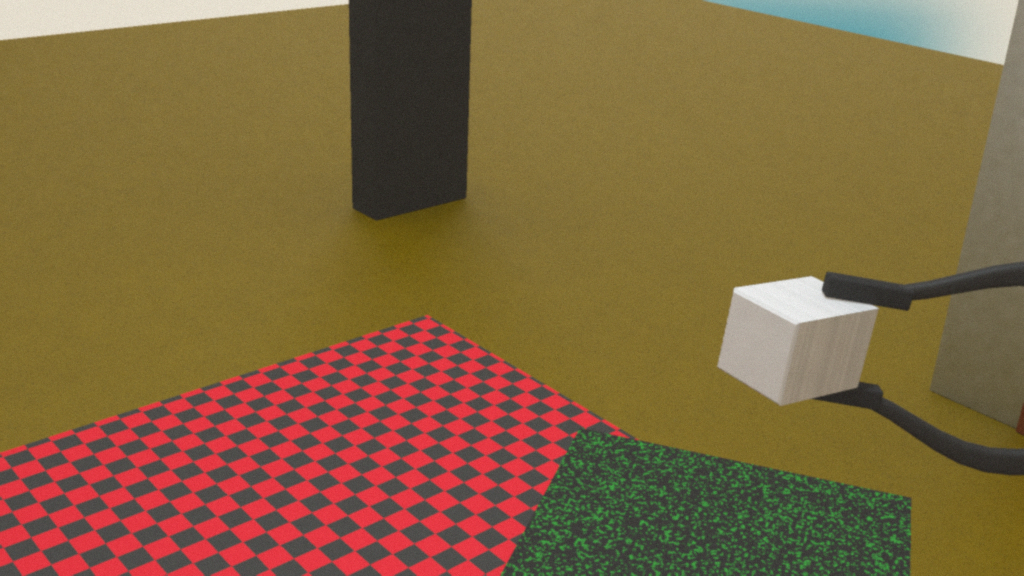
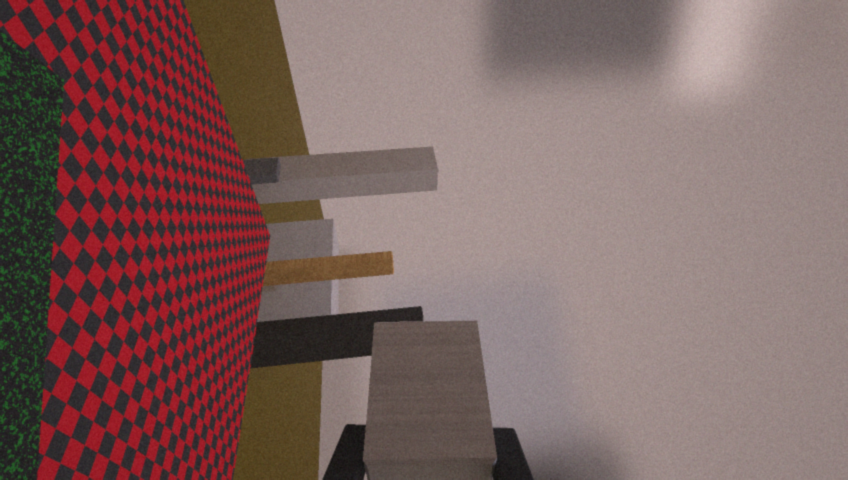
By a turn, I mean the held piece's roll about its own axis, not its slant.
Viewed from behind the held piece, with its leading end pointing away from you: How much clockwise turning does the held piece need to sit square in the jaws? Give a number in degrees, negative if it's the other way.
0
